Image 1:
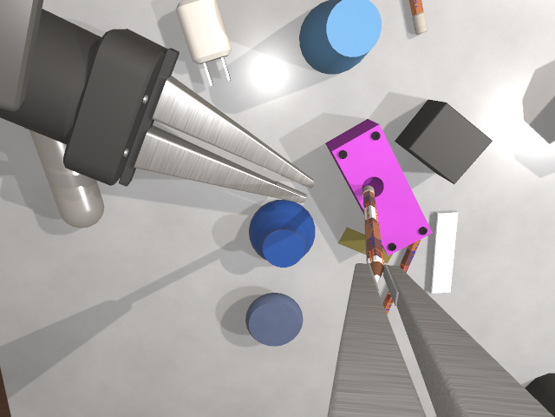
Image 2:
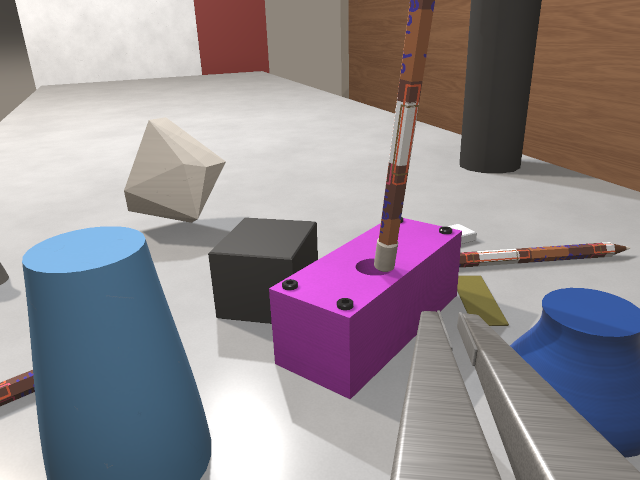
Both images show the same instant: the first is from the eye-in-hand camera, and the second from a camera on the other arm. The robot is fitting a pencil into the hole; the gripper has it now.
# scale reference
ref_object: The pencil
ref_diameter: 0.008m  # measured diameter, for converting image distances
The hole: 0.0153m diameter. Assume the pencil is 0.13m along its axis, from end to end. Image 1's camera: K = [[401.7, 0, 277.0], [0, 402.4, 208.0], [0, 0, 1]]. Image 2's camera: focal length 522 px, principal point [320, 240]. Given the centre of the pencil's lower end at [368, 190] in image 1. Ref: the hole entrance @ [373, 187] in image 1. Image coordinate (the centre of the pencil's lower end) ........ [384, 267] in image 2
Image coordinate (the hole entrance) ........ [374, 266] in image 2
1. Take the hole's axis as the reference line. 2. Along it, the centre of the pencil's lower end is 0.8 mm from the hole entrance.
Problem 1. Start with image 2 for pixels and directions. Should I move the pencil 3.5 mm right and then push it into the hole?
No. That move goes the wrong way. Tilt the pencil's tail end 6° left and 10° away from the camera, pivoting on its leading end. Move the pencil 3.5 mm left. Then guide it straight in.
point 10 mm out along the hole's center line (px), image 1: [376, 191]
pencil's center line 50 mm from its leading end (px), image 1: [370, 214]
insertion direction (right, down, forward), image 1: [-0.02, -0.32, 0.95]
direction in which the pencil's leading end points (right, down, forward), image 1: [0.18, -0.31, 0.93]
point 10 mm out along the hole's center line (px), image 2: [375, 243]
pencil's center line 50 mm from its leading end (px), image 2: [401, 148]
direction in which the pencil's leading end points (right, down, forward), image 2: [-0.05, 0.83, 0.56]
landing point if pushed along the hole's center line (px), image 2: [384, 269]
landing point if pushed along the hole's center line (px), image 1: [367, 190]
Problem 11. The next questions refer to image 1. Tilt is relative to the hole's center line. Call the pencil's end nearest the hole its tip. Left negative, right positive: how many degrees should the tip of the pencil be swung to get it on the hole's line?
-12°
